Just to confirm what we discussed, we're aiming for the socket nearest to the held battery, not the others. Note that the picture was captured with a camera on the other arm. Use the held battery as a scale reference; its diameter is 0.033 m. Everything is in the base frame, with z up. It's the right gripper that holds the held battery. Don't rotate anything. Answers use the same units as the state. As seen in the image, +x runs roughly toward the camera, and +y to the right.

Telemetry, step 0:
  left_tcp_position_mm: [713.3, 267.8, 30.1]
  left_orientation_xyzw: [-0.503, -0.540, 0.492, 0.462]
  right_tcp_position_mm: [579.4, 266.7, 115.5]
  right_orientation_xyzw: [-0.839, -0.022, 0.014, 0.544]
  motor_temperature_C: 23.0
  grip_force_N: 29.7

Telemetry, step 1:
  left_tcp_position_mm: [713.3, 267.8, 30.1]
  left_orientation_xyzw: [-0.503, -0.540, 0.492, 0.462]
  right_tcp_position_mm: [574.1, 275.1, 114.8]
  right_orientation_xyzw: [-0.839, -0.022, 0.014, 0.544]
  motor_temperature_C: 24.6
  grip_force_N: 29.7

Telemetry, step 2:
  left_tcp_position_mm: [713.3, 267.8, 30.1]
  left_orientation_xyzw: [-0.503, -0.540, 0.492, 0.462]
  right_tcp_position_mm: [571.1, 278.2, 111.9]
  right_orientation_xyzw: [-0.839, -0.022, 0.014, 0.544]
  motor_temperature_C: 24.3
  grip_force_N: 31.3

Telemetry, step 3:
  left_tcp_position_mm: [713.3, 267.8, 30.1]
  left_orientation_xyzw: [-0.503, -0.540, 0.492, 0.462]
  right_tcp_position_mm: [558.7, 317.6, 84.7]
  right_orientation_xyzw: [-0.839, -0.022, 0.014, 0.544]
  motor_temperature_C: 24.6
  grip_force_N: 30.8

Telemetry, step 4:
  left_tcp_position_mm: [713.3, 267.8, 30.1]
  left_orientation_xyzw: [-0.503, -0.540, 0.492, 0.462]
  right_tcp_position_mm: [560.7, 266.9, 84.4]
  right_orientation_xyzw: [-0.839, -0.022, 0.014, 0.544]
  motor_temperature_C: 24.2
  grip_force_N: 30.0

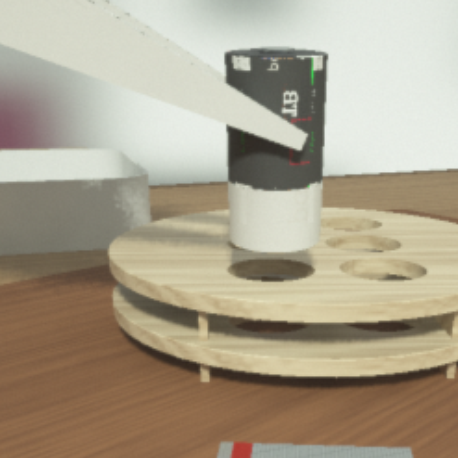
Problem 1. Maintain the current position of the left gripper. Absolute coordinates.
[713.3, 267.8, 30.1]

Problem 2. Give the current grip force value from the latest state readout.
30.0 N

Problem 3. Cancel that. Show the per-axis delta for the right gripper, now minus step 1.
[-13.4, -8.2, -30.4]
